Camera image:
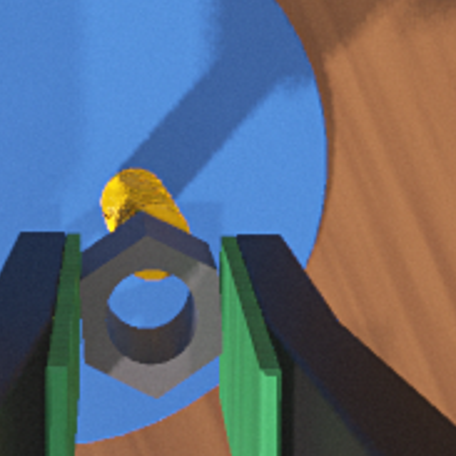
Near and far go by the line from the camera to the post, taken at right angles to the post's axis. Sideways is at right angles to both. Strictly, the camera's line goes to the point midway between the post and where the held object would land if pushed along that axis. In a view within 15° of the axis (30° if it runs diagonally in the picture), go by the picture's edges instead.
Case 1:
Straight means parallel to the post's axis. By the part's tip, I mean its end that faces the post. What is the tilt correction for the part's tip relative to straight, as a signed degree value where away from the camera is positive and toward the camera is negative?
-3.7°
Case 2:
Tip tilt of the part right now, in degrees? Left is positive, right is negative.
-6.1°
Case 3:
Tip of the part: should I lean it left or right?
Left.
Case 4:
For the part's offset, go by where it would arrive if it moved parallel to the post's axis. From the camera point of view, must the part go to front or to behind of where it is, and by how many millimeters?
To front, 3.2 mm
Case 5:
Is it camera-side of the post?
No.
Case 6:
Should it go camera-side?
Yes.
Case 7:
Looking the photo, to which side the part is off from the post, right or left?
Left
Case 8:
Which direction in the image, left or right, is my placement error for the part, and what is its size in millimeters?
Left, 3.7 mm
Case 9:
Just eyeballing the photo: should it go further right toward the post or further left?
It should go further right.
